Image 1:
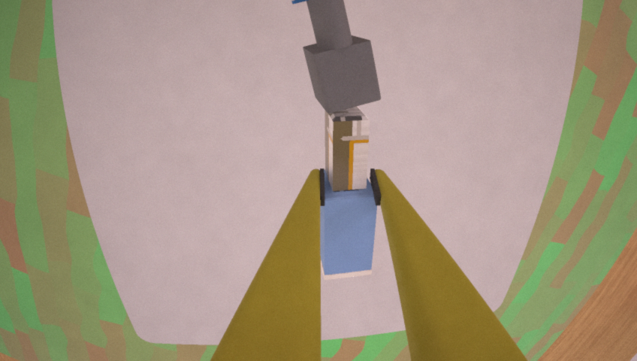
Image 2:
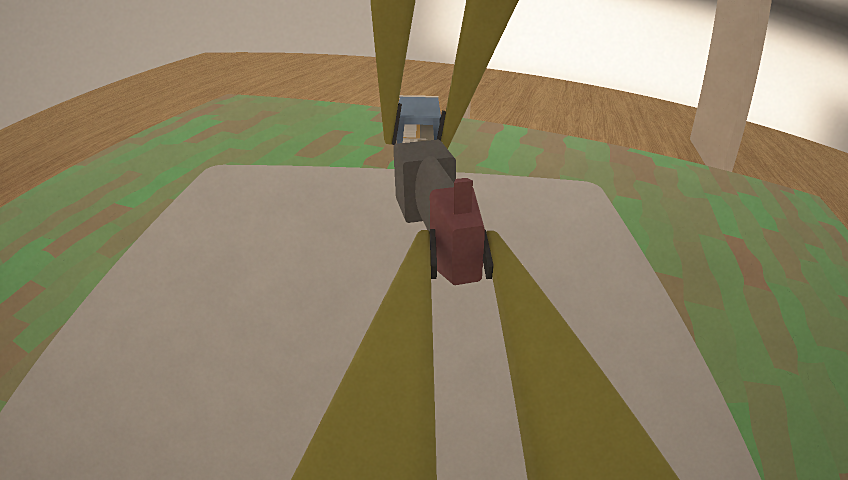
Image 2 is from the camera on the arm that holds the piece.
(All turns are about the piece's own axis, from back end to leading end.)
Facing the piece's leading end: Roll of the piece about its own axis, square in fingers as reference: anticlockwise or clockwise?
Clockwise
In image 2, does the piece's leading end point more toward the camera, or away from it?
Away
